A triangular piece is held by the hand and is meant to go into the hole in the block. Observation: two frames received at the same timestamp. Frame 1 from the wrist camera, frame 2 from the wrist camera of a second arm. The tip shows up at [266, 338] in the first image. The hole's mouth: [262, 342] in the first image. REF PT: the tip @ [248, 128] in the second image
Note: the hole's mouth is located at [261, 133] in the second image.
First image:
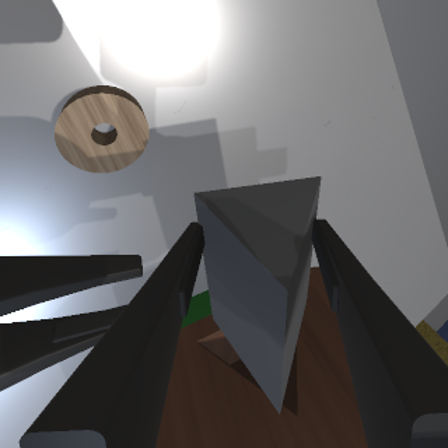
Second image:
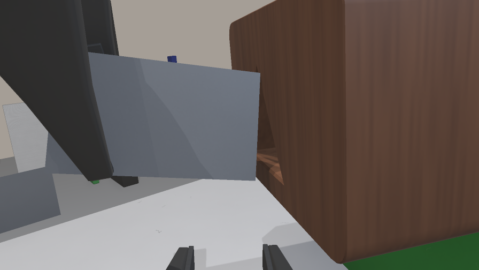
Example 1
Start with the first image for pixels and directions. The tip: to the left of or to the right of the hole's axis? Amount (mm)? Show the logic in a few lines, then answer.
Tip at [266, 338], hole at [262, 342]
Gap along the axis ≈ 5.0 mm
Pushed straight in, it lands at [267, 346]
Its miss has a component of 4.5 px to the right
Scale that way ≈ 2.33 px/mm
Offset = 4.5 / 2.33 = 1.9 mm
Answer: 1.9 mm right

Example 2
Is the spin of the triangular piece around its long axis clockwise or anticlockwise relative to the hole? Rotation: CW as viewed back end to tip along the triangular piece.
clockwise

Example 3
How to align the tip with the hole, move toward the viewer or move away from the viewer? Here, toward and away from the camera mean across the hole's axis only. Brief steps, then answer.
The first image: tip at [266, 338], hole at [262, 342]
The second image: tip at [248, 128], hole at [261, 133]
Let g be the gap along the axis, d the offset away from the first image's camera, and s the offset to the right in the first image
s ≈ 1.9 mm
In the first image it looks 1.1 mm out along the axis: 0.57 g + 0.82 d - 0.01 s = 1.1
In the second image it looks 5.0 mm out along the axis: 0.96 g + 0.15 d + 0.24 s = 5.0
Solving: g = 5.1 mm, d = -2.2 mm
Answer: away

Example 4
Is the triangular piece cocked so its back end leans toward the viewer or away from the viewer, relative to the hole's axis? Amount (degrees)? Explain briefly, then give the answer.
If it were straight, the triangular piece would be seen about 35° from end-on
It's seen about 25° from end-on
Its back end leans 35 - 25 = 10° toward the viewer, so its tip points away from the viewer
Answer: 10° toward

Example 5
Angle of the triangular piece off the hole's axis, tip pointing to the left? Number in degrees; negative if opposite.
+4

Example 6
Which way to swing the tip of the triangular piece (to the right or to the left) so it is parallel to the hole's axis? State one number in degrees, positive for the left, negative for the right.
-4
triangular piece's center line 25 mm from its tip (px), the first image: [266, 305]
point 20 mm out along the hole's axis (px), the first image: [258, 309]
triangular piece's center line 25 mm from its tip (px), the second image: [191, 124]
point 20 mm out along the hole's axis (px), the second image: [216, 139]
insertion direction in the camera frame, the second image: [0.97, -0.13, 0.22]
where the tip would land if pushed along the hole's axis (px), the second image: [259, 127]
